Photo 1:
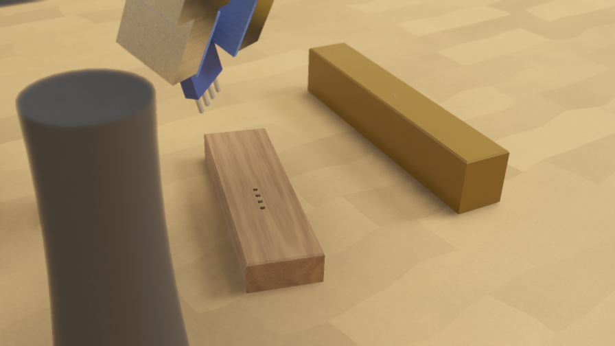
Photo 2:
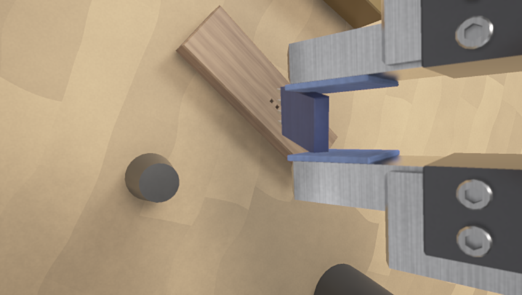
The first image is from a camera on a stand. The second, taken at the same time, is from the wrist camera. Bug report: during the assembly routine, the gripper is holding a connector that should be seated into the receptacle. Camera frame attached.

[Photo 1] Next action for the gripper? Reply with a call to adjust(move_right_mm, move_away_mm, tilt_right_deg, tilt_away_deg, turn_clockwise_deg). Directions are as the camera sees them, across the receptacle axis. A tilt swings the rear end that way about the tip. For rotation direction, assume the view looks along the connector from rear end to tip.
adjust(13.9, -10.1, 13, 9, -39)
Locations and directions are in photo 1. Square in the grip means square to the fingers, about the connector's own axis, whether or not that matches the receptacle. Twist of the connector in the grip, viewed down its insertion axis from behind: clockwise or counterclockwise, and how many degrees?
Counterclockwise 7°
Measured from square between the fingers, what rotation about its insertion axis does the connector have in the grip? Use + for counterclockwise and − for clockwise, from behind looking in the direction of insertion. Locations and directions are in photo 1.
7°
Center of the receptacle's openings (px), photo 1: (258, 198)
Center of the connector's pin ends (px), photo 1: (210, 101)
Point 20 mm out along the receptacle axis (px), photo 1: (258, 141)
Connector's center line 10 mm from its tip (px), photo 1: (201, 73)
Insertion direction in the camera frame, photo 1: [-0.03, 0.86, 0.52]
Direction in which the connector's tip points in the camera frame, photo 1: [0.18, 0.74, 0.65]
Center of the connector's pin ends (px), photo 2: (278, 106)
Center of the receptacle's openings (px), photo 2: (280, 109)
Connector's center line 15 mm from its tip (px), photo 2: (300, 116)
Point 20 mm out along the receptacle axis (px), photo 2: (307, 106)
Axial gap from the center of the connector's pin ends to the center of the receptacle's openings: 28.2 mm
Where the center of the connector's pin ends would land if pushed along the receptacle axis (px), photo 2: (242, 110)
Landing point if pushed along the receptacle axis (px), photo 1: (213, 182)
